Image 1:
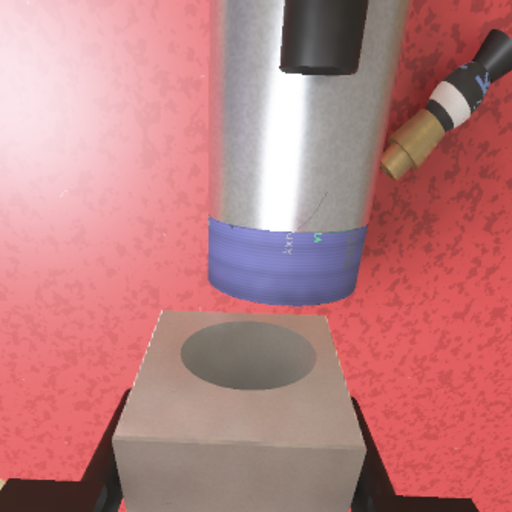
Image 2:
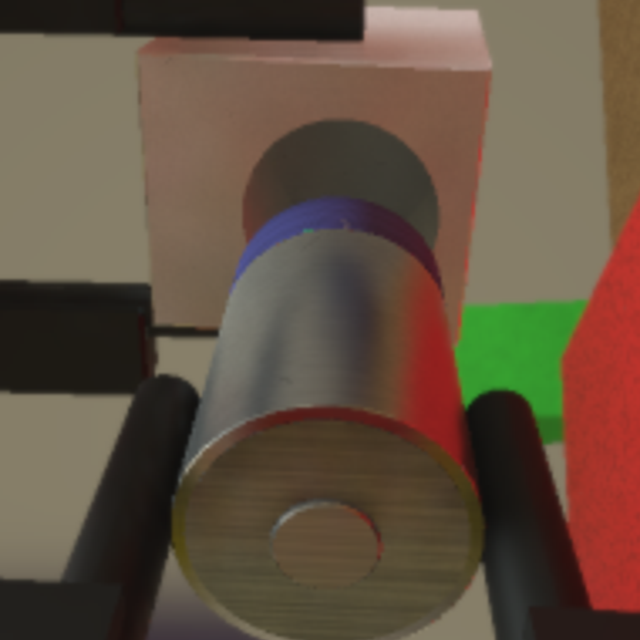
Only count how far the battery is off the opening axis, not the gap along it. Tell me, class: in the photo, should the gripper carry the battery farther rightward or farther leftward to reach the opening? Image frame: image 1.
It should carry it farther leftward.

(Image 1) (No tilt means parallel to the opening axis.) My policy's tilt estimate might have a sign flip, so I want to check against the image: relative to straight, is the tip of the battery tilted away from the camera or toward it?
The tip is tilted toward the camera.

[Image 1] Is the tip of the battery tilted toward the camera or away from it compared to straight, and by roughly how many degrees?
Toward the camera, 4°

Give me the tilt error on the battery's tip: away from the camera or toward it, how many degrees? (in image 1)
Toward the camera, 4°

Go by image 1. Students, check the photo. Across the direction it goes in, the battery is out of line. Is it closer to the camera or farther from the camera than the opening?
Farther

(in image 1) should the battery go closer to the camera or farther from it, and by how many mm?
closer to the camera, 2 mm
